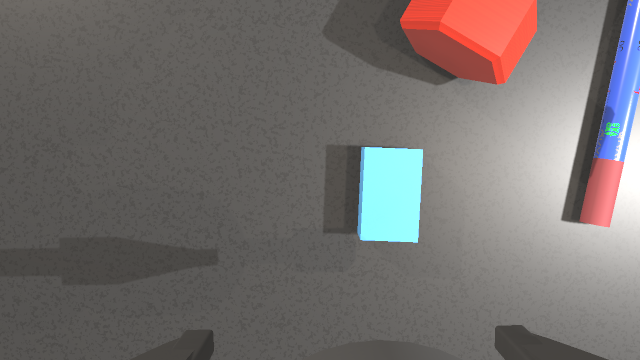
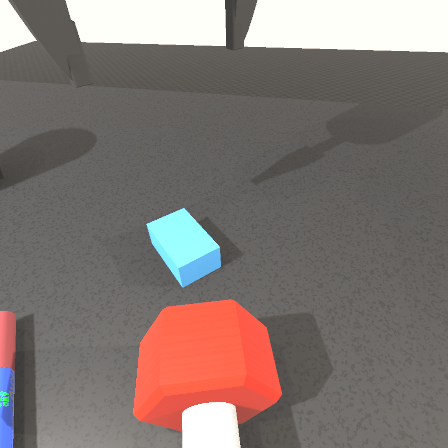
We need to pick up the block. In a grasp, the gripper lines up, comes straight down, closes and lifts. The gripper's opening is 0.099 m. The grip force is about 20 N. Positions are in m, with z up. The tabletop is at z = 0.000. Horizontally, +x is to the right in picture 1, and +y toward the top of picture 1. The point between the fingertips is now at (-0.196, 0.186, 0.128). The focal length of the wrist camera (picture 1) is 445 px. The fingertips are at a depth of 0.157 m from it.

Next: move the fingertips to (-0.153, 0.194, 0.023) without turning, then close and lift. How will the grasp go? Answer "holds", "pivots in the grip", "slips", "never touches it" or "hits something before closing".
never touches it

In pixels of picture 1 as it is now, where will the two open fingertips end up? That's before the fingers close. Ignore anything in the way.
(328, 249) and (497, 246)

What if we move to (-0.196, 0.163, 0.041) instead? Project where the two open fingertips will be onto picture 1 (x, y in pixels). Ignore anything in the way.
(253, 313) and (432, 310)

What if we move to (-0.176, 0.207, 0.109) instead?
(274, 270) and (527, 266)

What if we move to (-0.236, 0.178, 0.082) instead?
(150, 313) and (365, 310)
